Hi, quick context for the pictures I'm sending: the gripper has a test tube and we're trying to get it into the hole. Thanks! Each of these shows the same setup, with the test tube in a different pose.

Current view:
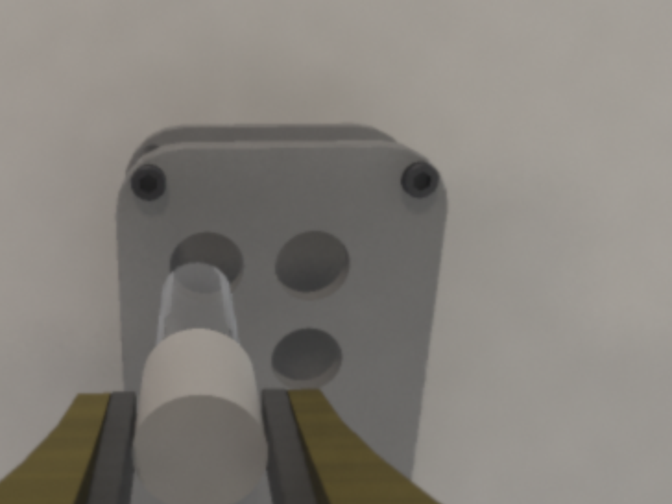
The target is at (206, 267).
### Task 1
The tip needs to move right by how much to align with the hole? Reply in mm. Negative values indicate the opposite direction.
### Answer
+1.9
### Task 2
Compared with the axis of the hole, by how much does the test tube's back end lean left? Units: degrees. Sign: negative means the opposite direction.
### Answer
+0.9
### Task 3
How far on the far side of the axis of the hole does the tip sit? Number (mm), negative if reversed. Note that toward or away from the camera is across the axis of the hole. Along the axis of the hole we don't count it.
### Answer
-1.4

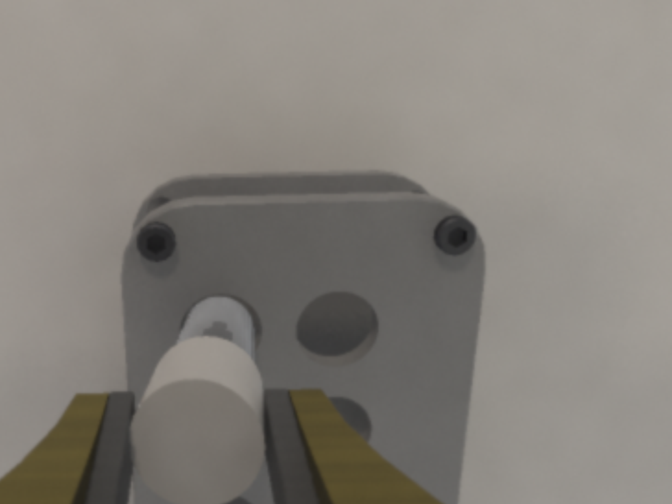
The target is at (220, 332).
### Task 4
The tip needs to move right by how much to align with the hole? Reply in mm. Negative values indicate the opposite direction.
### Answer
+0.2
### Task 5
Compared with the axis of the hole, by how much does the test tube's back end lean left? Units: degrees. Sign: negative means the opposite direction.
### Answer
+4.4
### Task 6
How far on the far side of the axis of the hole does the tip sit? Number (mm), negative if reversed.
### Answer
-1.6

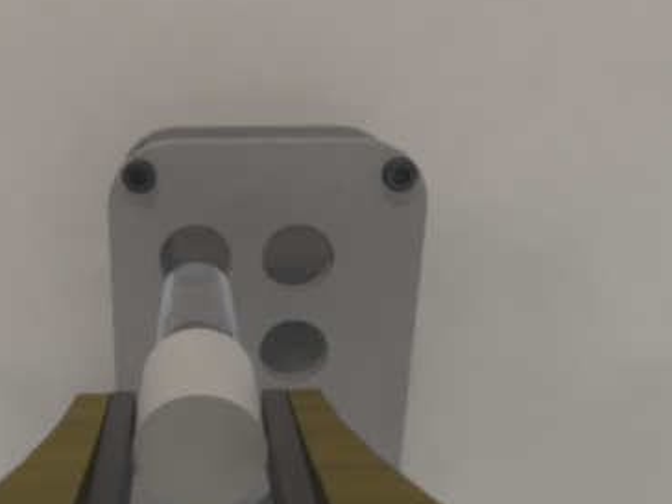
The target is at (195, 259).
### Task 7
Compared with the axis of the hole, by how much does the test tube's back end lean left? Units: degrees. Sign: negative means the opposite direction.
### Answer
+0.2
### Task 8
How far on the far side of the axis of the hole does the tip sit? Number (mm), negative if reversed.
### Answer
-0.7

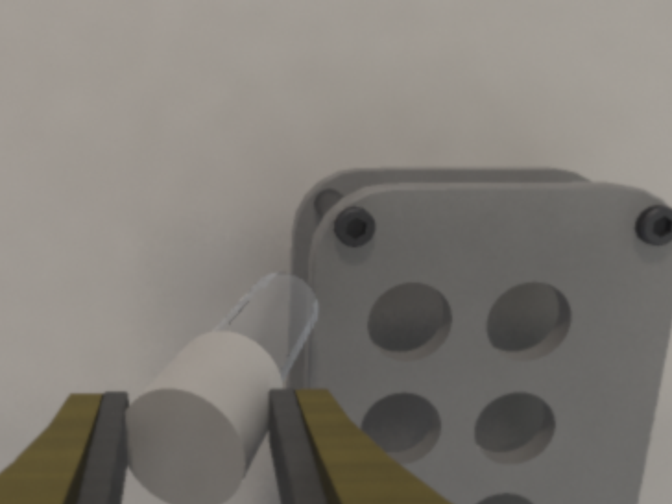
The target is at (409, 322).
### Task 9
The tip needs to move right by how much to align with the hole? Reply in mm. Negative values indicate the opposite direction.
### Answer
+18.9
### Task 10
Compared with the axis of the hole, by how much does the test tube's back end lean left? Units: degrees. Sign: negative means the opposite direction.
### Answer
+21.0
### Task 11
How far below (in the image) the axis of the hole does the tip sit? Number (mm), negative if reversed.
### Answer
-3.7
